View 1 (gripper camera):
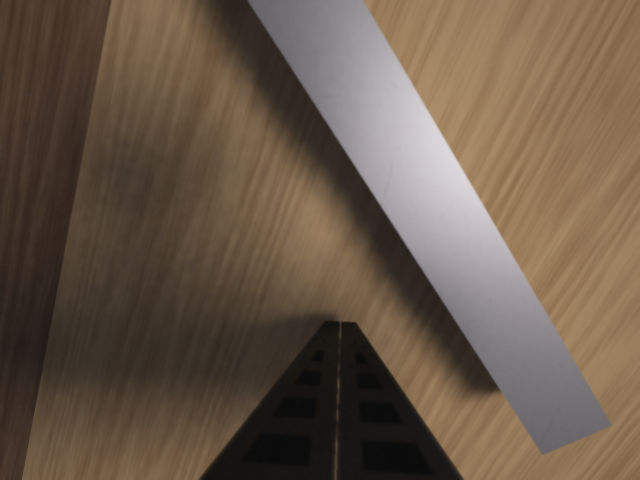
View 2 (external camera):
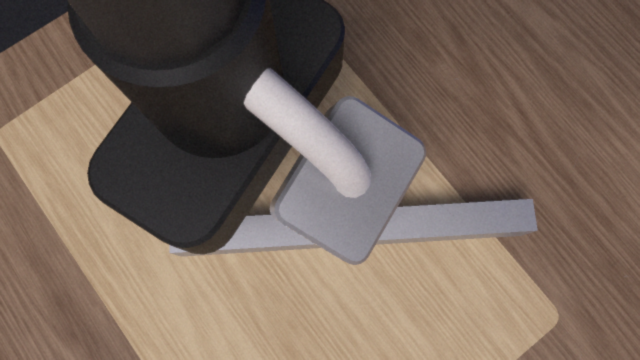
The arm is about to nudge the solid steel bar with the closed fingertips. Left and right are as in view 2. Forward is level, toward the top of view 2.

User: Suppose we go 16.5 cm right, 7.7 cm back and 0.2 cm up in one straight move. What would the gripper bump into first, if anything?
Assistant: The solid steel bar
